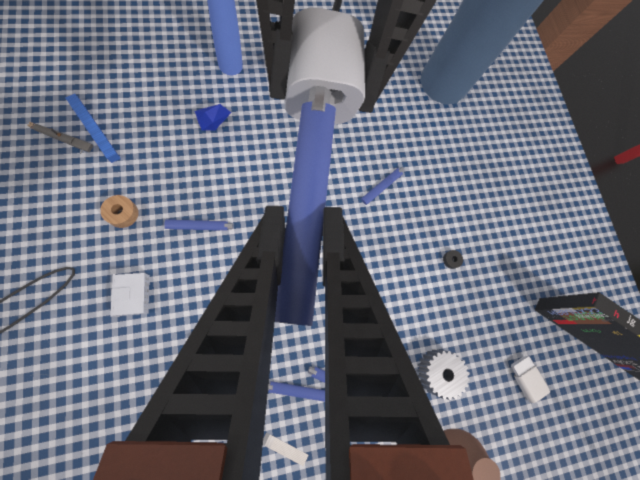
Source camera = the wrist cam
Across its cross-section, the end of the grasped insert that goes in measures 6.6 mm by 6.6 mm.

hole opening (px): x=332, y=97
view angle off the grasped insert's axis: 55 degrees
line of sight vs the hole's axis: 56 degrees
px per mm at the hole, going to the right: 3.1
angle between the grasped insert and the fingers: 32 degrees
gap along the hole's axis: 0.4 mm
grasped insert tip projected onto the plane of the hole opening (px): x=320, y=91
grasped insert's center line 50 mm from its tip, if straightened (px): x=317, y=252
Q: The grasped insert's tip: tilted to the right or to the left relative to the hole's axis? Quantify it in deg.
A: right, 5 degrees
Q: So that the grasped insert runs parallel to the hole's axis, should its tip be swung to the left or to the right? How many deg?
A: left, 5 degrees
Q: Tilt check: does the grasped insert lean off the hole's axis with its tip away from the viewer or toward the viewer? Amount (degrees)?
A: away, 1 degree
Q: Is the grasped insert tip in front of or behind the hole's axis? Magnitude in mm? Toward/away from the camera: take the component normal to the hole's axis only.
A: in front, 3.0 mm
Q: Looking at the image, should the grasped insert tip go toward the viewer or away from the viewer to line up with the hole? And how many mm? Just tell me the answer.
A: away, 3.0 mm
